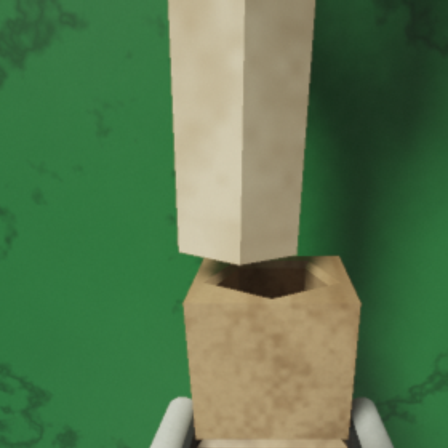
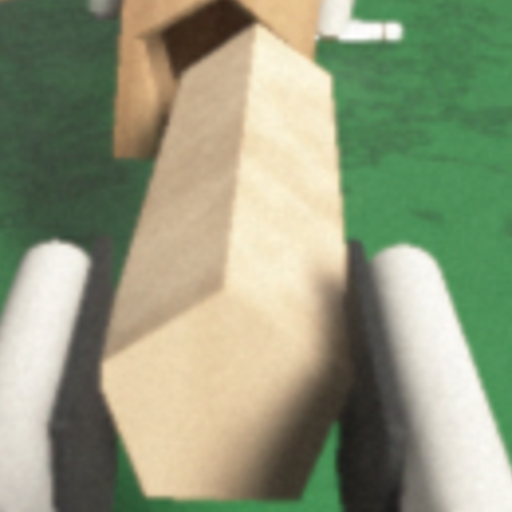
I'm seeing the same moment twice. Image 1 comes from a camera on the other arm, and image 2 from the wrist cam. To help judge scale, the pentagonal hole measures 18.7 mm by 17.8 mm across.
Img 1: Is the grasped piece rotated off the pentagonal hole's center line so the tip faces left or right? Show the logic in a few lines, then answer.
Tip at (237, 248)
20 mm back along its center line: (240, 102)
If it were straight, that would be at (233, 102)
The difference has a component of 7.2 px right
At about 7.23 px/mm, that's 7.2 / 7.23 = 1.0 mm
Its back end leans asin(1.0 / 20) = 3° that way, so its tip points left
Answer: left
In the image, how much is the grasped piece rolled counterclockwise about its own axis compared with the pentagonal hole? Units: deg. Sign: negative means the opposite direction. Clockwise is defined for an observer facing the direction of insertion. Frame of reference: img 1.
5
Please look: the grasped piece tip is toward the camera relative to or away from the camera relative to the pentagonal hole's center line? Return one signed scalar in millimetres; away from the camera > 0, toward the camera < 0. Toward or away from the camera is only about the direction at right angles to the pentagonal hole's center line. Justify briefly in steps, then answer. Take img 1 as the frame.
Img 1: tip at (237, 248), pentagonal hole at (272, 276)
Img 2: tip at (256, 97), pentagonal hole at (214, 72)
Let g be the gap along the axis, d the offset away from img 1's camera, and s the offset to the right in img 1
s ≈ -5.3 mm
In img 1 it looks 4.3 mm out along the axis: 0.96 g + 0.29 d + 0.01 s = 4.3
In img 2 it looks 2.9 mm out along the axis: 0.29 g + 0.96 d - 0.01 s = 2.9
Solving: g = 4.0 mm, d = 1.8 mm
Answer: 1.8
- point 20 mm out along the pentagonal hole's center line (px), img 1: (272, 135)
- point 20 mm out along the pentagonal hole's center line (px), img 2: (212, 124)
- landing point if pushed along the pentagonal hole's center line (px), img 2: (255, 87)
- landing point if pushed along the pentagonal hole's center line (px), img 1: (238, 273)
